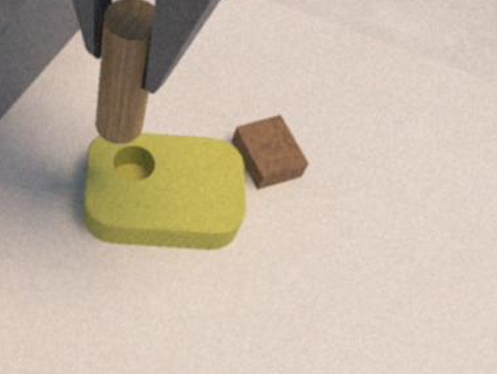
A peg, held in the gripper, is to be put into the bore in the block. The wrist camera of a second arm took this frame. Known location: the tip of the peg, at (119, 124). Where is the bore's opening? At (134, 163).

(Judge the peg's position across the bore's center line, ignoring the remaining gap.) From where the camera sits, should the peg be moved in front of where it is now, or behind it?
behind
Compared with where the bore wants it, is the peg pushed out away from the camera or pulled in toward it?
Pulled in
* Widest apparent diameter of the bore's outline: 42 px
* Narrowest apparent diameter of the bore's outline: 35 px
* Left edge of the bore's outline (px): (113, 159)
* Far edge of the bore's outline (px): (136, 145)
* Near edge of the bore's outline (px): (131, 180)
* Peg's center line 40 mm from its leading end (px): (130, 39)
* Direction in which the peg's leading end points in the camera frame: [-0.05, 0.48, 0.87]
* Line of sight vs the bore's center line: 34°
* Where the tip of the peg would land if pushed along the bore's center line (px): (110, 187)
